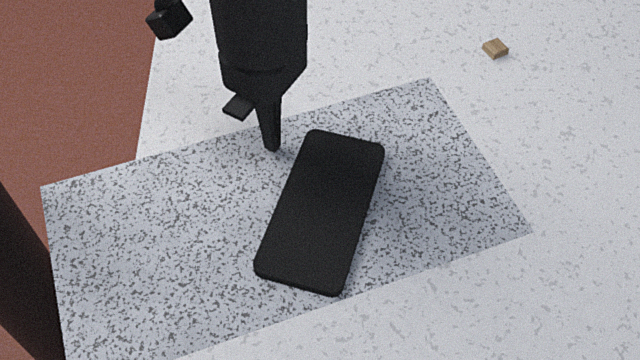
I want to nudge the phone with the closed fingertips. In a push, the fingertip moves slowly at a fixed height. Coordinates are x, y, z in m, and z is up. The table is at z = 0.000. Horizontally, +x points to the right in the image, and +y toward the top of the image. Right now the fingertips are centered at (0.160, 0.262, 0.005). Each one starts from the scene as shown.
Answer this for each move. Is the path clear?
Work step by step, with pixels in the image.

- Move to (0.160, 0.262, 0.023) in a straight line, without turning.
Path of the gripper's tip: (272, 147) to (271, 135)
Height above the table: 0.005 m to 0.023 m
Nothing is in the way.
Answer: Yes

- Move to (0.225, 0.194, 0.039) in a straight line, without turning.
Path of the gripper's tip: (272, 147) to (343, 184)
Height above the table: 0.005 m to 0.039 m
Nothing is in the way.
Answer: Yes
